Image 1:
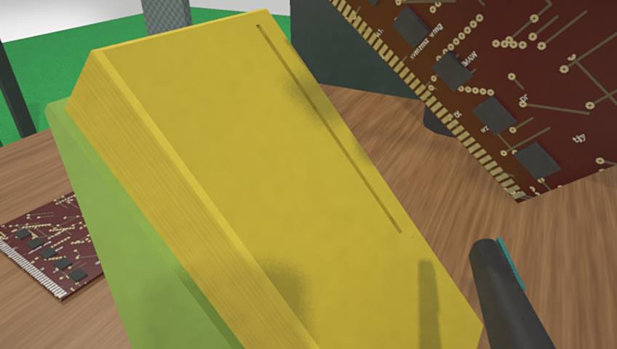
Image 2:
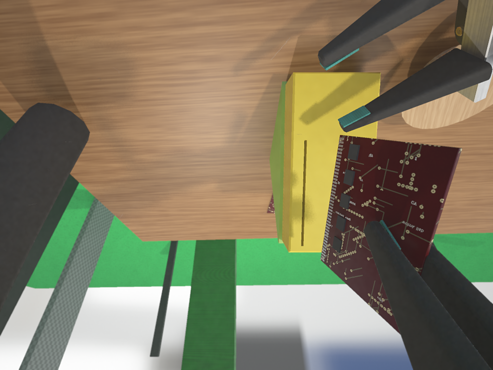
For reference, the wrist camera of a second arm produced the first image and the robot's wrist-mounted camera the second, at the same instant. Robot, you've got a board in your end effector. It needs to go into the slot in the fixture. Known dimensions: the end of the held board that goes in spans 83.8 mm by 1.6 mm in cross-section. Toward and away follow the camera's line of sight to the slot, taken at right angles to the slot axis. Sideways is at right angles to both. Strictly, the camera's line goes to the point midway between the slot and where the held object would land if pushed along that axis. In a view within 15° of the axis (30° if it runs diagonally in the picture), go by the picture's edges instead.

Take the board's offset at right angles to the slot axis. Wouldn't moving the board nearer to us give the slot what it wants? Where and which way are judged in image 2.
Yes

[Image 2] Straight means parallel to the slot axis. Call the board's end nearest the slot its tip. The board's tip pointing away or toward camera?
toward

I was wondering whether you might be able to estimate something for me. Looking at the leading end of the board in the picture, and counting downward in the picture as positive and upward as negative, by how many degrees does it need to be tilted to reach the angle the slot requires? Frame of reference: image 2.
+3°

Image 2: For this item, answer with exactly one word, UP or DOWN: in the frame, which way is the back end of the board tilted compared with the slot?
DOWN

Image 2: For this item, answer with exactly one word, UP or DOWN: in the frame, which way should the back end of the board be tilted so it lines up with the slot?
UP
